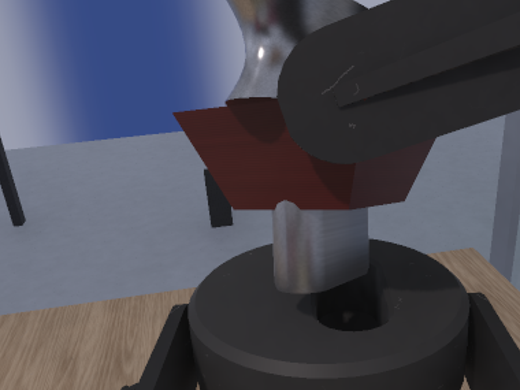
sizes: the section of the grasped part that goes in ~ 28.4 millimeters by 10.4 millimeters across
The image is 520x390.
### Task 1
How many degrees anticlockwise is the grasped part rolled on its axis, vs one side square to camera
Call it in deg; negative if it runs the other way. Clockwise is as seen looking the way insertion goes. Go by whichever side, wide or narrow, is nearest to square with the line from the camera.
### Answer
-28
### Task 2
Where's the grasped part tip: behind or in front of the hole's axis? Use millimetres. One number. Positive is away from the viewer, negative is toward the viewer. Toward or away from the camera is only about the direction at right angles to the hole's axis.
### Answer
-5.1
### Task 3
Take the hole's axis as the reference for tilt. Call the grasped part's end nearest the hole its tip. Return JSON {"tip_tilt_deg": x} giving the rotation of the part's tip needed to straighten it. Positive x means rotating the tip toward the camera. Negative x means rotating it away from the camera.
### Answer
{"tip_tilt_deg": -16}
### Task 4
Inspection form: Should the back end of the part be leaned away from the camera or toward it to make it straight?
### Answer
The back end should be leaned 16° toward the camera.
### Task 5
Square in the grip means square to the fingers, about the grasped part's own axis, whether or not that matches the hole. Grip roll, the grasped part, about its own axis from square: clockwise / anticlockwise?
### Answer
clockwise
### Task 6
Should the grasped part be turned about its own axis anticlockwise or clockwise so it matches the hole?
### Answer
anticlockwise
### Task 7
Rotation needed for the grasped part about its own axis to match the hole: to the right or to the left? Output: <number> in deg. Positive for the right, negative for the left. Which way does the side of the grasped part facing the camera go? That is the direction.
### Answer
29
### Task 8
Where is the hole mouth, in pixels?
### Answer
(349, 287)
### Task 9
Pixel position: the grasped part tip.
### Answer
(324, 280)
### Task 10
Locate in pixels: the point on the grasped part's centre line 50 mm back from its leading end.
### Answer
(318, 21)
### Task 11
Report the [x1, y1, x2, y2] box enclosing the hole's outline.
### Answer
[314, 255, 388, 328]
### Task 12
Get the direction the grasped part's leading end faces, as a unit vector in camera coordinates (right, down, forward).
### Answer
[0.03, 0.99, 0.10]
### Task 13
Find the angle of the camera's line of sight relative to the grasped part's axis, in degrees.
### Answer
79 degrees
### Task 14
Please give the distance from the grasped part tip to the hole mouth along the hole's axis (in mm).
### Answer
4.5 mm
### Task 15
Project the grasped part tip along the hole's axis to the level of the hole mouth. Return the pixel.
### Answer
(325, 299)
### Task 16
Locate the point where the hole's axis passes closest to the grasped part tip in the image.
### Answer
(348, 268)
